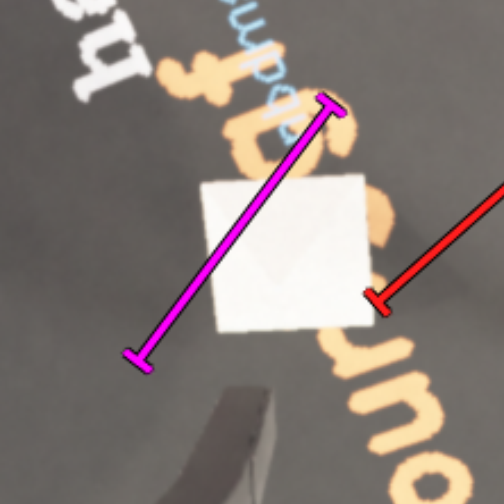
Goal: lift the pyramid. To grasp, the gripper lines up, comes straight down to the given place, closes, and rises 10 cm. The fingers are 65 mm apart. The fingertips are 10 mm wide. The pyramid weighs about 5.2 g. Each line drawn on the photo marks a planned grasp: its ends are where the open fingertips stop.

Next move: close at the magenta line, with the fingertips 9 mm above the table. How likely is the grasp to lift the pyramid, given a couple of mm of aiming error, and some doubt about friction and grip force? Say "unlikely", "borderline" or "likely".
unlikely
